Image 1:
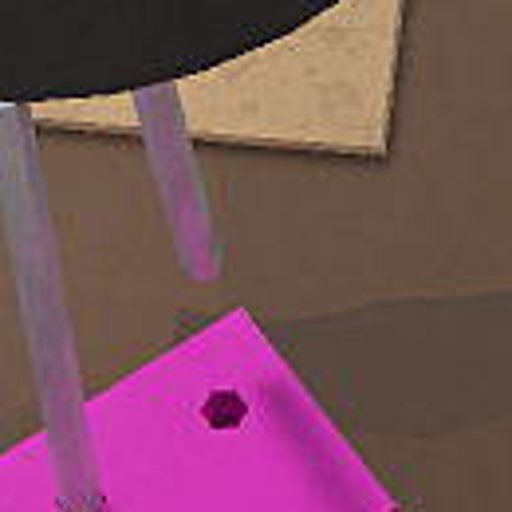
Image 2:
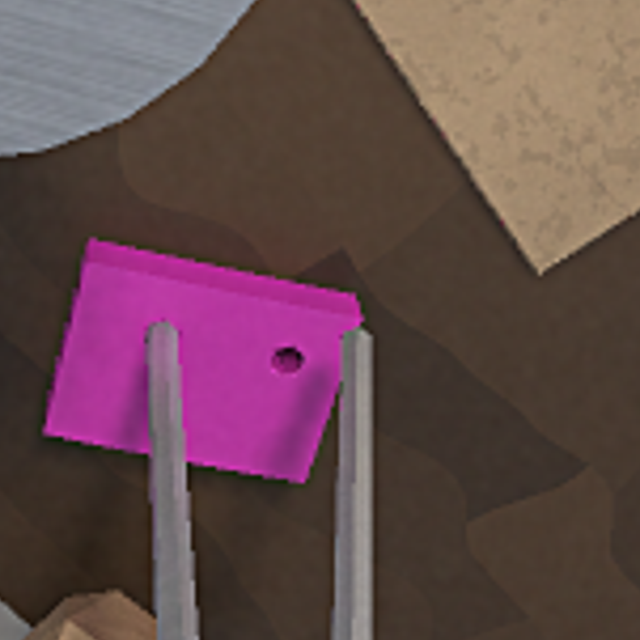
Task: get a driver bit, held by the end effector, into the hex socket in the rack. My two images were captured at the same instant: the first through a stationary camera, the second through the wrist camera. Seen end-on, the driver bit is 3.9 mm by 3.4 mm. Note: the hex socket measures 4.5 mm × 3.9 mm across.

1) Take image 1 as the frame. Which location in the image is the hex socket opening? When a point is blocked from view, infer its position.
x=224, y=409

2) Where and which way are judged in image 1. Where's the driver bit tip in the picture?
x=202, y=263

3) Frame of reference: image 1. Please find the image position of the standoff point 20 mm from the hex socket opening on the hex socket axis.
x=212, y=312

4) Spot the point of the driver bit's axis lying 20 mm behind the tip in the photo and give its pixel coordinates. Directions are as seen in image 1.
x=182, y=192

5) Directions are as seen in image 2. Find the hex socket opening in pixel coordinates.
x=287, y=361

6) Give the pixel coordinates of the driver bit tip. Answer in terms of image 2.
x=356, y=339

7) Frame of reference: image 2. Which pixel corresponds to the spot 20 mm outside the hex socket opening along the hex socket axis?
x=304, y=452

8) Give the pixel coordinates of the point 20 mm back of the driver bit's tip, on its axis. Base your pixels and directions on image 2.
x=354, y=446

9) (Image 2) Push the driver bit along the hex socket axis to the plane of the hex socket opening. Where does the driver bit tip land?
x=346, y=302

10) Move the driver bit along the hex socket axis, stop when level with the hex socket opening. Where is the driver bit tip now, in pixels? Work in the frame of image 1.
x=208, y=307

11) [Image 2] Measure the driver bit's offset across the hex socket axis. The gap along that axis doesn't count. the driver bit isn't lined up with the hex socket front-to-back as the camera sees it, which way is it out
forward, toward the camera

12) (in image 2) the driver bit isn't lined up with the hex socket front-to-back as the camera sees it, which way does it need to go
back, away from the camera

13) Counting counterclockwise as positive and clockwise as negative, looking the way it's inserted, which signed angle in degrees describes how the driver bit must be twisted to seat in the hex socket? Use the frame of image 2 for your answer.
-14°

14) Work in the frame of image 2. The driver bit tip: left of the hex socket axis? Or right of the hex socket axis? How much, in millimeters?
8.7 mm right

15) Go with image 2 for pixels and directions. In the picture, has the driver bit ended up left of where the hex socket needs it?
No

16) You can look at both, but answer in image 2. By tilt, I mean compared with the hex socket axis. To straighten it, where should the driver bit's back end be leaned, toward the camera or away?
It should be leaned toward the camera.

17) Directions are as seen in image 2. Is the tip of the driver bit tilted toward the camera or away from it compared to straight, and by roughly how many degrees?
Toward the camera, 3°

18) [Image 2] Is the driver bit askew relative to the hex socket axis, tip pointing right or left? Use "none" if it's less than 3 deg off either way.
right

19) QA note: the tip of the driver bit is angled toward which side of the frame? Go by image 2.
Right
